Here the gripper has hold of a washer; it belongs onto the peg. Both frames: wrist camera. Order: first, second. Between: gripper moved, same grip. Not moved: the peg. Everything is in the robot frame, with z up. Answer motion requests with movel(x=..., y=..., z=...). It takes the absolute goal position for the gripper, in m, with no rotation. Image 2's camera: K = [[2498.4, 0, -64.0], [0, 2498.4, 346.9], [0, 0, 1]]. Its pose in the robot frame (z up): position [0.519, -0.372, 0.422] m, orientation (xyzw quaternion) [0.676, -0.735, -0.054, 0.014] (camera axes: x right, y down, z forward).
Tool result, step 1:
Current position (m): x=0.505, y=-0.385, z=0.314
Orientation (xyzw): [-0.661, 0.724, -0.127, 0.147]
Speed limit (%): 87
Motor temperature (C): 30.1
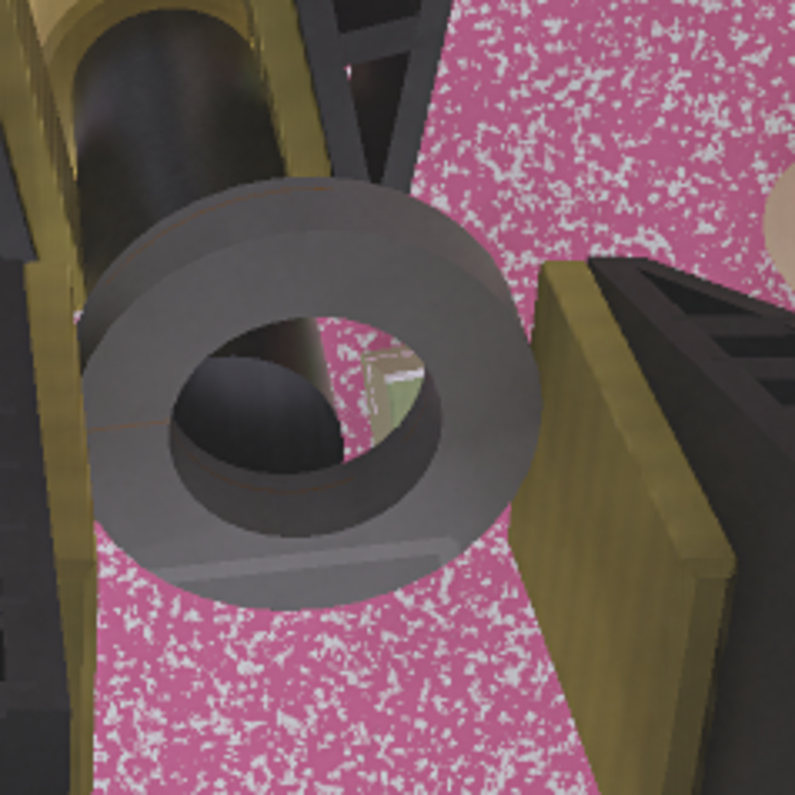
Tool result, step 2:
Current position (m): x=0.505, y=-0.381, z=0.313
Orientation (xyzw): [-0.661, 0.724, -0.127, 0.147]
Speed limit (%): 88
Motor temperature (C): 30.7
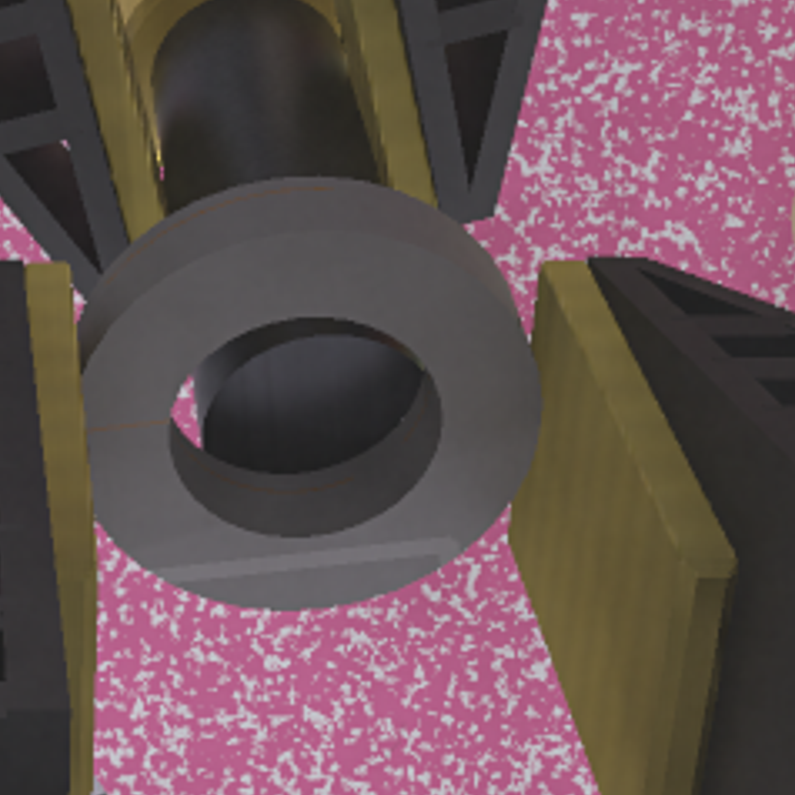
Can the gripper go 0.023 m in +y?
movel(x=0.505, y=-0.358, z=0.313)
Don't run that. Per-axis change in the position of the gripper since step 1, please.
x=0.000, y=0.004, z=-0.001
